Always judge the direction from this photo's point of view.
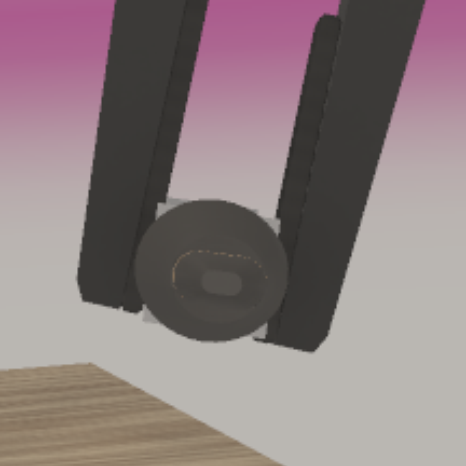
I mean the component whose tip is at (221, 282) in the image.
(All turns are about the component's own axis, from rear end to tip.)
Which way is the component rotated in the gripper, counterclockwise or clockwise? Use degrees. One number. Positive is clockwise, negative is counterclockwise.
-5
